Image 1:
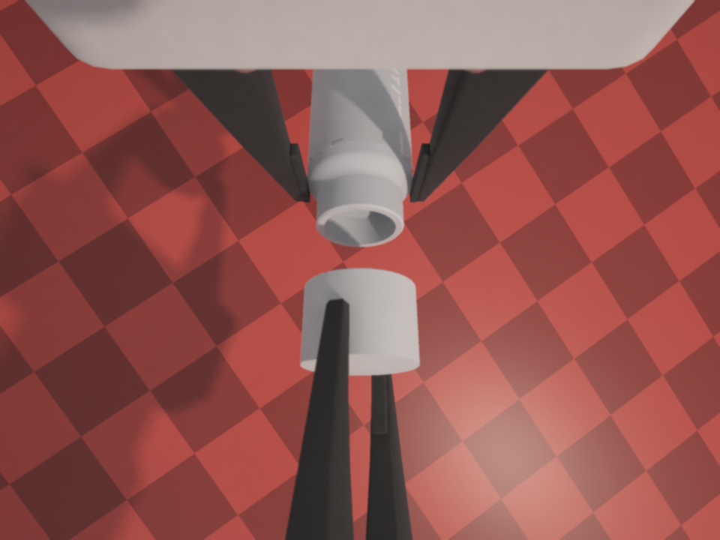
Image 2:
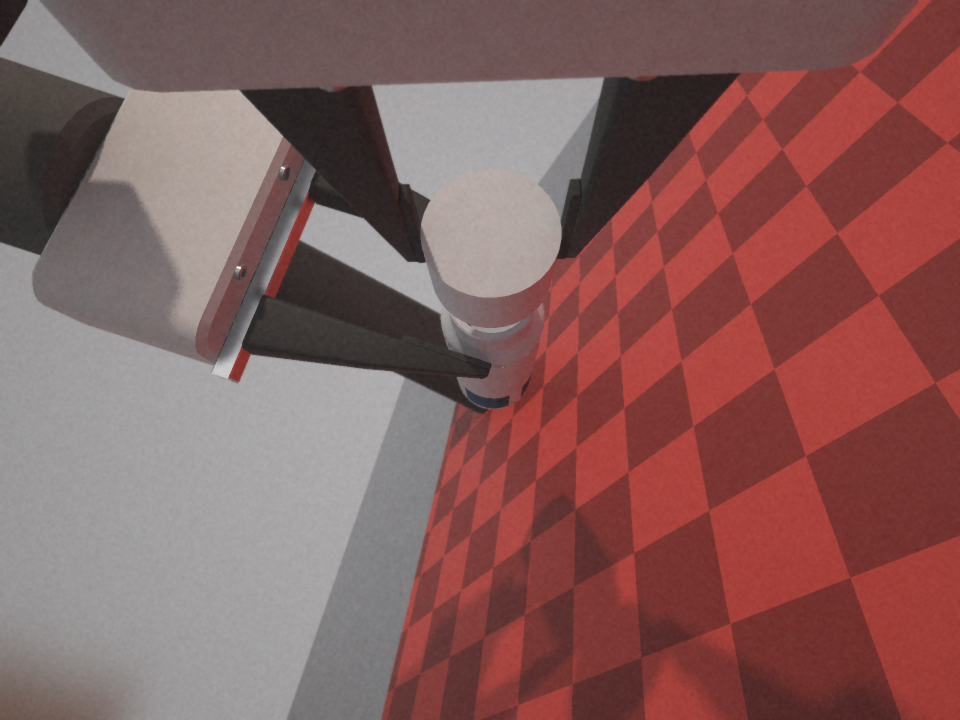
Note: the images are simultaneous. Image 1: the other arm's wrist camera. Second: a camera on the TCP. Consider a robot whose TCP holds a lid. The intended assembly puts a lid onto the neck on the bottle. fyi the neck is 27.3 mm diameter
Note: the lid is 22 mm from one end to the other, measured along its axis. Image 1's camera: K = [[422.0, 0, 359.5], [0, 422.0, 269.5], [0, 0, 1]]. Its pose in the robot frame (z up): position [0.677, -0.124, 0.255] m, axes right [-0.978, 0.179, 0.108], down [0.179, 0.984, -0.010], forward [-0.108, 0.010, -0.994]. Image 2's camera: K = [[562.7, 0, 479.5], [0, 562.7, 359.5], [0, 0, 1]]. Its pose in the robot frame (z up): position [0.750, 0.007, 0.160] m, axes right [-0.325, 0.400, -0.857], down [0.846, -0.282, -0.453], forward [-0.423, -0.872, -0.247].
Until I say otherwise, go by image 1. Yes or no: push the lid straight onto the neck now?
Yes. It's lined up and straight, so push it straight on.
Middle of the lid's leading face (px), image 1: (359, 289)
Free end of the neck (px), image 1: (359, 228)
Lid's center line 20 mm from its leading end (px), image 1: (359, 357)
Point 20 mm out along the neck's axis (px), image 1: (359, 288)
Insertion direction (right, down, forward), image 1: [0.00, -0.92, 0.39]
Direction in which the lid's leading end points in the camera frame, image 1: [0.00, -0.92, 0.39]
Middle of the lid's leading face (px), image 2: (491, 270)
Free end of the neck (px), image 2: (492, 297)
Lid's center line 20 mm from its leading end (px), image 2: (490, 236)
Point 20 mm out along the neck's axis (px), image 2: (491, 270)
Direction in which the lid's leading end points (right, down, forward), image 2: [0.03, 0.25, 0.97]
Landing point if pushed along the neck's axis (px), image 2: (492, 297)
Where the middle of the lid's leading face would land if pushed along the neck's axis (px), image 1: (359, 228)
